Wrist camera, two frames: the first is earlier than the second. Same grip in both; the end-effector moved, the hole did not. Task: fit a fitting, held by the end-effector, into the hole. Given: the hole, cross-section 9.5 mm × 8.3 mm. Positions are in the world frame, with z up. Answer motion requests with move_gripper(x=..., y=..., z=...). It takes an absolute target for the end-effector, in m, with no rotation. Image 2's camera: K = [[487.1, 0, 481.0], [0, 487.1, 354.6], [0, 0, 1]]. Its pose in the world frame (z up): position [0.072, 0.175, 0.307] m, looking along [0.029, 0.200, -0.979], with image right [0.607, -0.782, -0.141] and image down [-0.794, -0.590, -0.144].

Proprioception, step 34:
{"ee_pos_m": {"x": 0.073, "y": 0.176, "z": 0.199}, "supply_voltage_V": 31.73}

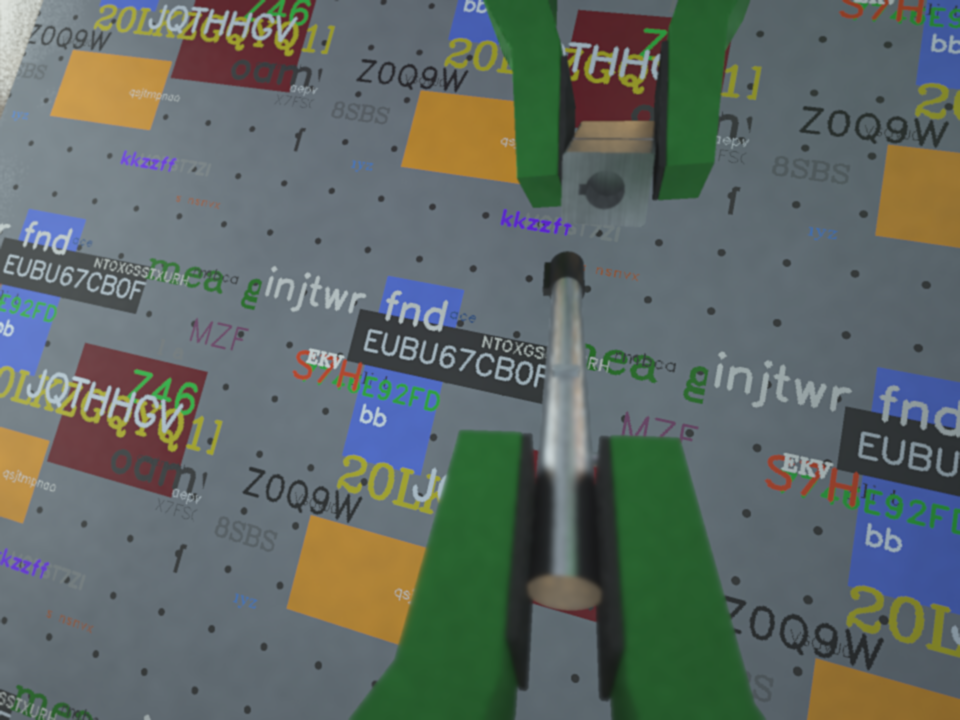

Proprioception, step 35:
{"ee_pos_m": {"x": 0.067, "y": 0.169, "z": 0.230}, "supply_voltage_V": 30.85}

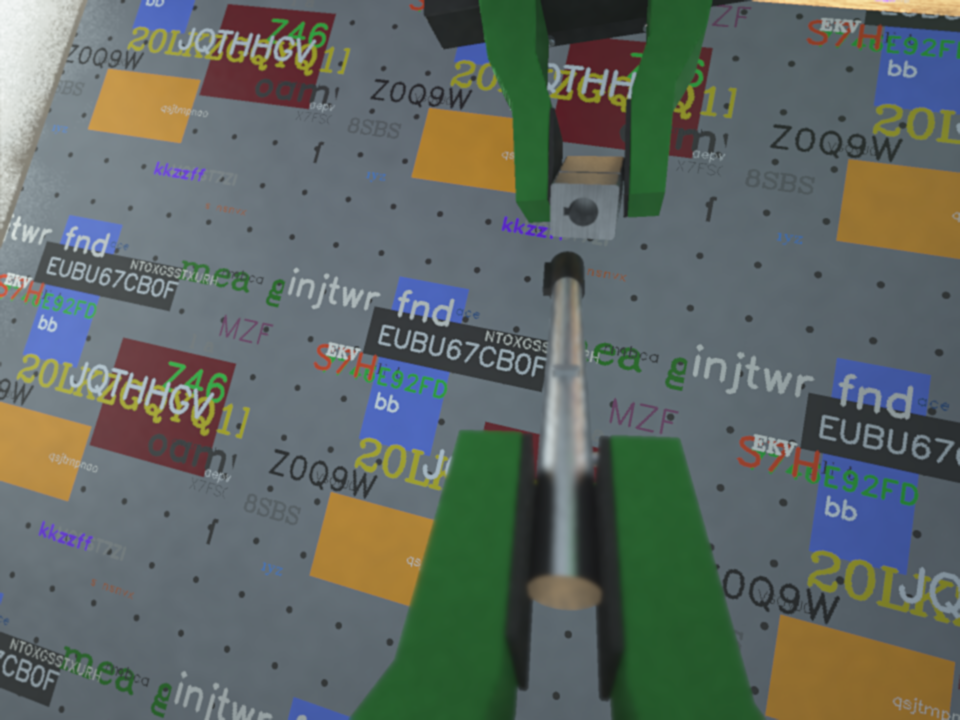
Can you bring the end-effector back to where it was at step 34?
move_gripper(x=0.073, y=0.176, z=0.199)

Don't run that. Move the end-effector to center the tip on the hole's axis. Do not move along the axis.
move_gripper(x=0.068, y=0.170, z=0.231)
